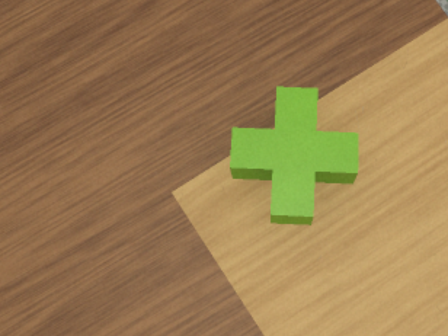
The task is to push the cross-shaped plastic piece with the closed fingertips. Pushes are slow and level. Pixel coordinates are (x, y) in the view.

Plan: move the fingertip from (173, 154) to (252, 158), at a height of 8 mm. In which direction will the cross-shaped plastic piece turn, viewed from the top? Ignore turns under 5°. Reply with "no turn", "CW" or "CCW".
no turn

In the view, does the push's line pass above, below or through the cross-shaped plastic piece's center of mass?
Through it

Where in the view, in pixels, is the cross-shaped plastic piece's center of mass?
(294, 156)

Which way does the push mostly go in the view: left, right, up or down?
right
